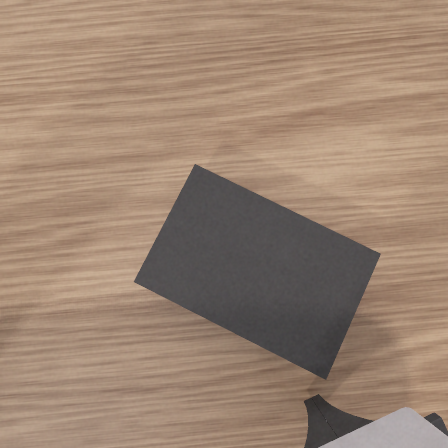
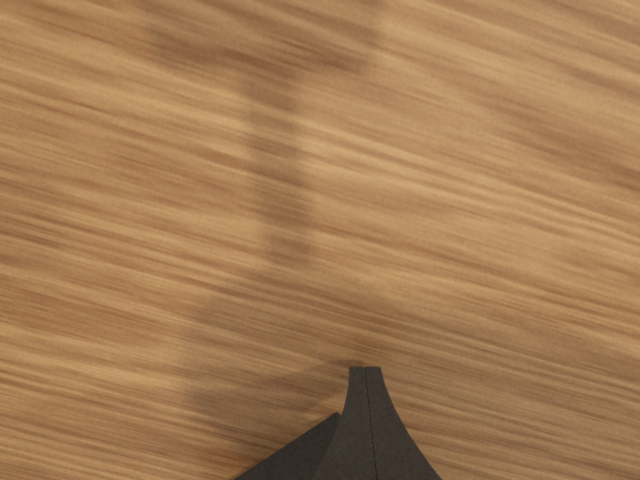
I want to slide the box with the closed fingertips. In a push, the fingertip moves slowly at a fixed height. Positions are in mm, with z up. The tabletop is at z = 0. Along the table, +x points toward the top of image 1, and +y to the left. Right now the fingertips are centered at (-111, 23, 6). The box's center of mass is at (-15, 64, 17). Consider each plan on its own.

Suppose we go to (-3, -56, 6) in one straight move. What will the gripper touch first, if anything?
Nothing

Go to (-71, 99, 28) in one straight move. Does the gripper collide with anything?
No.

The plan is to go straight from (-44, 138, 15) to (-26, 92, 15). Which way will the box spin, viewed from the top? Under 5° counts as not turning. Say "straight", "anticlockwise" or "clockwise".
clockwise

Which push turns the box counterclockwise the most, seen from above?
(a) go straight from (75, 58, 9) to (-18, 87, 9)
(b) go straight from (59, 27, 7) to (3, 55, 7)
(a)

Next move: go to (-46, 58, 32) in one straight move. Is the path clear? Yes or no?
No

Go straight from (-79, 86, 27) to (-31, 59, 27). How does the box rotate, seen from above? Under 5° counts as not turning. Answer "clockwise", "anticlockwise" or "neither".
anticlockwise

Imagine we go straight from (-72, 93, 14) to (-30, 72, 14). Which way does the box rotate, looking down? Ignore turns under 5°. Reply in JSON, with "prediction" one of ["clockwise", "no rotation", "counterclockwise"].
{"prediction": "no rotation"}

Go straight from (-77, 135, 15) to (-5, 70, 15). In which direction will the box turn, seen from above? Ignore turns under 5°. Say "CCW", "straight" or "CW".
CW

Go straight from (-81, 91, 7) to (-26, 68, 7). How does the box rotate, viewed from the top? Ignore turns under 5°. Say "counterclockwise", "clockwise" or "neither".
neither

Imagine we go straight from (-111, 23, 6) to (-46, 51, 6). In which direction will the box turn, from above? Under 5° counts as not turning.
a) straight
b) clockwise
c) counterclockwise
c

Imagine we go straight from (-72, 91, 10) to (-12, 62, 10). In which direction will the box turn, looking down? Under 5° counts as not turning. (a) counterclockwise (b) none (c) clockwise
b

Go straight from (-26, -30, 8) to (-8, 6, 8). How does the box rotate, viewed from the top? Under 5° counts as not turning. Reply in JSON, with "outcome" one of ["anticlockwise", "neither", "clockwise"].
{"outcome": "anticlockwise"}

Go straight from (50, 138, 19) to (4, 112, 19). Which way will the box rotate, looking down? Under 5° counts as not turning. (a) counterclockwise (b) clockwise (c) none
a
